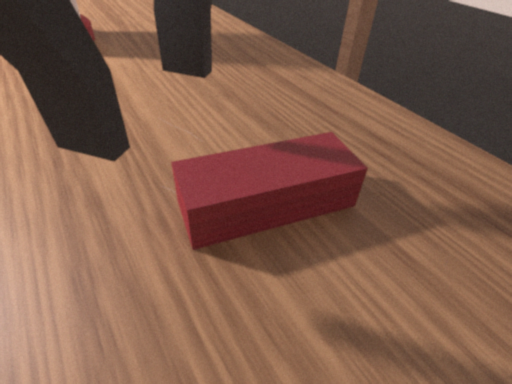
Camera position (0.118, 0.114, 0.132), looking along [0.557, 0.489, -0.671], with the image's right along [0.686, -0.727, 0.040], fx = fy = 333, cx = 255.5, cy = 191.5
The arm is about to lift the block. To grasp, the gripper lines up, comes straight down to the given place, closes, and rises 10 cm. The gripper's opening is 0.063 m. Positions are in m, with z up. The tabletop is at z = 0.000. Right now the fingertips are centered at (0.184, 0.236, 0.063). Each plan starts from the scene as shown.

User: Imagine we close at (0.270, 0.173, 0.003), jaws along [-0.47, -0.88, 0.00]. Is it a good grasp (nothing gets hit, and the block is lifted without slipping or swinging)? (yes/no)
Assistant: yes

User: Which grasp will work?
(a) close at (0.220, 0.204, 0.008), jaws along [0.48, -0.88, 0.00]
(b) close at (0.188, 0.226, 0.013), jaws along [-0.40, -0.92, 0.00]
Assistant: (b)

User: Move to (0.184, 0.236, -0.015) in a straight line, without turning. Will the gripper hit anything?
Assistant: Yes

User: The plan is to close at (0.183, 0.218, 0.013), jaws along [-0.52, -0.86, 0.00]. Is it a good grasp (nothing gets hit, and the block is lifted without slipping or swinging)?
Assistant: Yes

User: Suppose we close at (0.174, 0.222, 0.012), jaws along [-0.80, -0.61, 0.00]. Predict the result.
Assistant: It slips out as the fingers close.

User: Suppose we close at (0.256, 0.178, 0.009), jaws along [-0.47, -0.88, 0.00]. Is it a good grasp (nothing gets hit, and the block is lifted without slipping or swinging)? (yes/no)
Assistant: yes

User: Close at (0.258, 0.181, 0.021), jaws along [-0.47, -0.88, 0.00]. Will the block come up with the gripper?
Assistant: Yes.

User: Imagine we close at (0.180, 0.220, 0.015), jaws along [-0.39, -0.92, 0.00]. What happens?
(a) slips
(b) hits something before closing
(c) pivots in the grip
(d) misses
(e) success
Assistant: e

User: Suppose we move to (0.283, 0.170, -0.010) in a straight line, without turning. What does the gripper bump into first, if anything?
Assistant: The block
